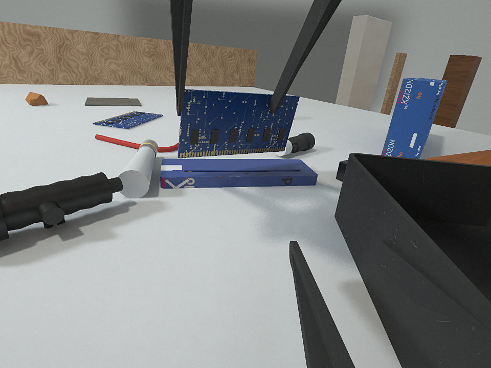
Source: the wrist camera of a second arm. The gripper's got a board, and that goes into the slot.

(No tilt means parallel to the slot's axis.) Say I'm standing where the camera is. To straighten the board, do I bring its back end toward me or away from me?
Away
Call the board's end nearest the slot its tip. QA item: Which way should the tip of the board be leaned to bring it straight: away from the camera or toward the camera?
The tip should be leaned 6° toward the camera.
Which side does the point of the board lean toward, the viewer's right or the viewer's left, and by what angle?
The viewer's left, 6°
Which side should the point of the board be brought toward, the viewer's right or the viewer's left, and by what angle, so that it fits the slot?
The viewer's right, 6°
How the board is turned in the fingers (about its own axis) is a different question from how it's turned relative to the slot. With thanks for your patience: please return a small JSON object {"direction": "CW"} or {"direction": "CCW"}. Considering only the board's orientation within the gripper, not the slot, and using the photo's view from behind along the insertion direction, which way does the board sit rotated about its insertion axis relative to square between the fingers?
{"direction": "CCW"}
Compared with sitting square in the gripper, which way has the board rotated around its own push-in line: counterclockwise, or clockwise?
It has rotated counterclockwise, by 9 degrees.
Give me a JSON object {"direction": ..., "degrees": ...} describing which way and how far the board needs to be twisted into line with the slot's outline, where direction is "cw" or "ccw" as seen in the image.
{"direction": "cw", "degrees": 17}
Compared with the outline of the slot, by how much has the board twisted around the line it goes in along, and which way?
Anticlockwise, 17°.
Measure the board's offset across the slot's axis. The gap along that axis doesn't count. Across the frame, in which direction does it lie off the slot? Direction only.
left
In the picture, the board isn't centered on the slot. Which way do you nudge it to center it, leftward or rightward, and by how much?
Rightward, 7.5 mm
